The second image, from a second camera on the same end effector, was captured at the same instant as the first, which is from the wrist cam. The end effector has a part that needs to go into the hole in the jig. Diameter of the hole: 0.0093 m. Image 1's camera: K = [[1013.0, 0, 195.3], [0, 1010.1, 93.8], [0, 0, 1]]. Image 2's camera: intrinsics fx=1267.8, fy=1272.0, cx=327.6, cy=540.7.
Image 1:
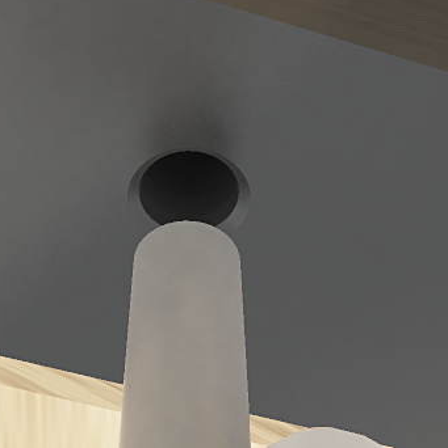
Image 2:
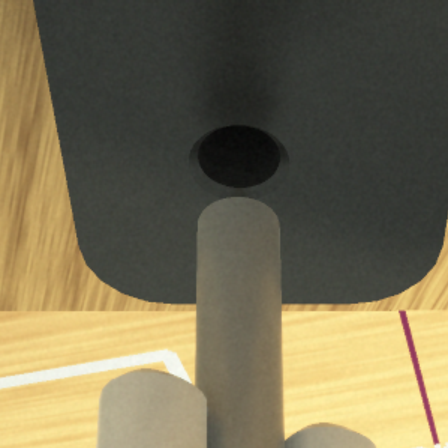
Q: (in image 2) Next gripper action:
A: It's lined up and straight, so guide it straight in.
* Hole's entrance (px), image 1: x=188, y=199
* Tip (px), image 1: x=186, y=263
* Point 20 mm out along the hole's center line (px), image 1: x=187, y=356
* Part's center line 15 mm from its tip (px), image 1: x=185, y=399
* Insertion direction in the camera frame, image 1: [0.00, -0.50, 0.87]
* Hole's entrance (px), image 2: x=239, y=164
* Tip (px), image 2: x=238, y=226
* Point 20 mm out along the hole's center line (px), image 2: x=239, y=302
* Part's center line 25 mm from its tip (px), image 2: x=239, y=415
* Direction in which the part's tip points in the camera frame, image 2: [-0.04, -0.87, 0.50]
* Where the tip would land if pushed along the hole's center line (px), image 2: x=238, y=164
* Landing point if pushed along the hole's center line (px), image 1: x=187, y=198
